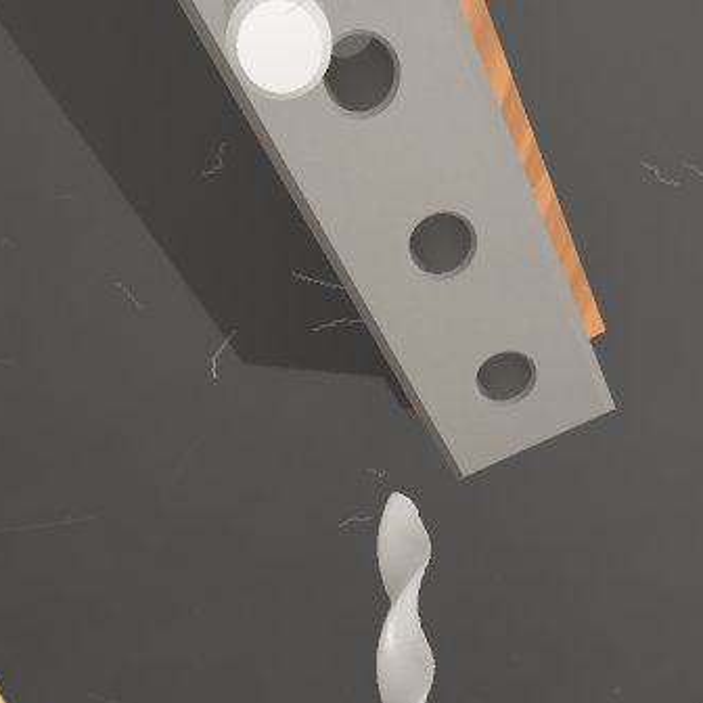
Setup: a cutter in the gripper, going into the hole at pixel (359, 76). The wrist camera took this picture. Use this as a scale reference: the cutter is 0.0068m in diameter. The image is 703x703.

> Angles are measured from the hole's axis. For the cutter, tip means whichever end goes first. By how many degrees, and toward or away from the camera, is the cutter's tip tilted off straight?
9 degrees, toward the camera.

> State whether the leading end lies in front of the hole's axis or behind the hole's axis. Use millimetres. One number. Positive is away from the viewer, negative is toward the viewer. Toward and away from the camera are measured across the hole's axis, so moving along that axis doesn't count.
+39

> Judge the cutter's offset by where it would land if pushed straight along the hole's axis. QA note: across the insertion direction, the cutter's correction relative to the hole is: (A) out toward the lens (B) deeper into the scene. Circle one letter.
A

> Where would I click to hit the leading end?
[403, 508]

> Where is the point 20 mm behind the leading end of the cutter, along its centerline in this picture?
[405, 642]

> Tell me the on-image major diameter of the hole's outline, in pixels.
78 px

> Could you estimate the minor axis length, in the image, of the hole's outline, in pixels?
72 px

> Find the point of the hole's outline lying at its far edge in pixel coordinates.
[367, 112]

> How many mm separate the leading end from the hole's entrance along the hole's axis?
37 mm

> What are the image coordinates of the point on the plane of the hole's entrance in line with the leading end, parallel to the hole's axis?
[371, 351]

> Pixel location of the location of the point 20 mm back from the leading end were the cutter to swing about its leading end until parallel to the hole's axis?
[427, 621]
